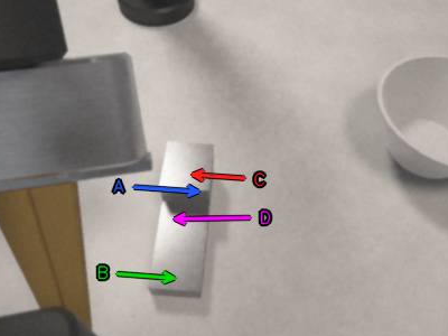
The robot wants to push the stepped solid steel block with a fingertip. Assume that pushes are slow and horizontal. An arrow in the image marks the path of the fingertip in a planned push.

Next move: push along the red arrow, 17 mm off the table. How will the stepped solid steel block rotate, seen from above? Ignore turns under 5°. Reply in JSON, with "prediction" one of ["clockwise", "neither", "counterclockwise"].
{"prediction": "counterclockwise"}
